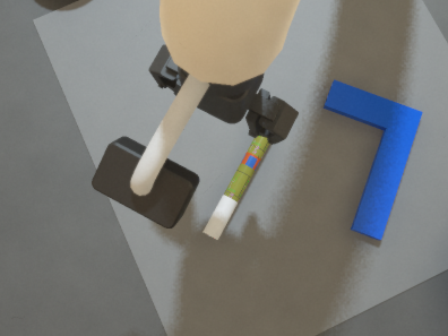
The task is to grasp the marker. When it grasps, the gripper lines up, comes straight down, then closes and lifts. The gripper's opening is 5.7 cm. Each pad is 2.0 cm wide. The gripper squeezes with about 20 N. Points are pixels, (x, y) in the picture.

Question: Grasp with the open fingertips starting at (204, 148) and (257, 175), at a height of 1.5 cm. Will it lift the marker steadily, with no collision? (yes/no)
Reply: no
